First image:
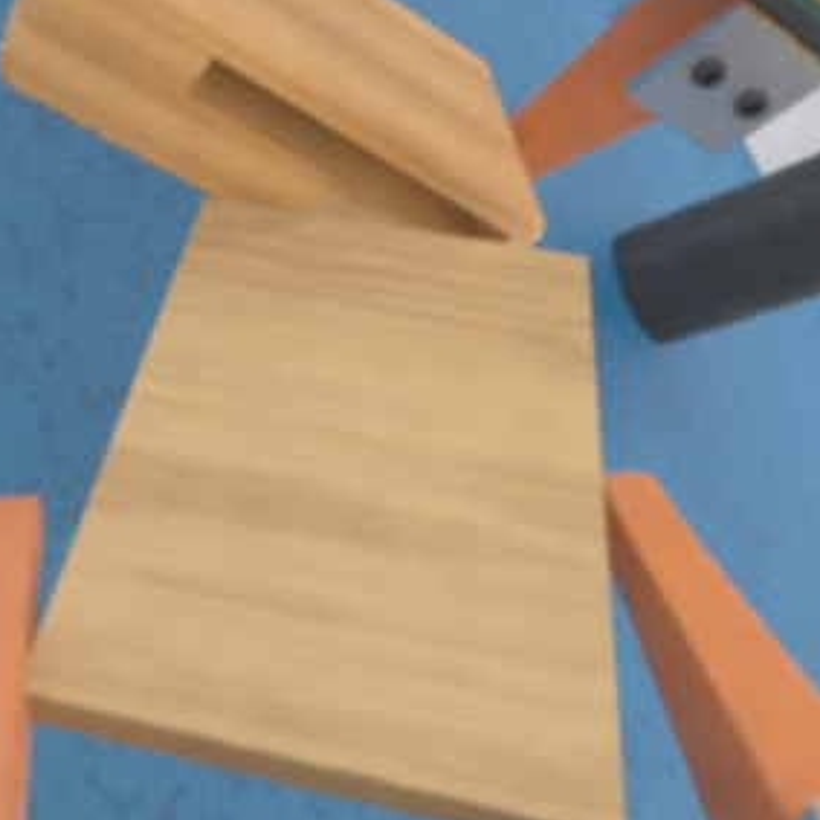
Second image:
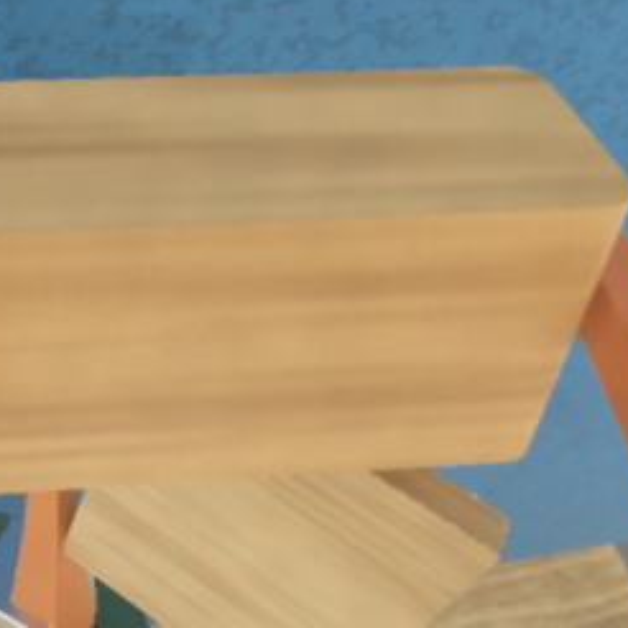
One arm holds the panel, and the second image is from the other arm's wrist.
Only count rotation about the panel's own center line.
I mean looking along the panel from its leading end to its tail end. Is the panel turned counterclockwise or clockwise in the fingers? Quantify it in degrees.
clockwise, 1 deg

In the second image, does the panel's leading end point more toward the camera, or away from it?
toward

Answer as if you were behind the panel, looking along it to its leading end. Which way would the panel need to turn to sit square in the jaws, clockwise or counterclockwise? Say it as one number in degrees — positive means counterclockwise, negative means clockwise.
-1

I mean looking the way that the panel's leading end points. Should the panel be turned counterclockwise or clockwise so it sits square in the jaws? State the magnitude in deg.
clockwise, 1 deg
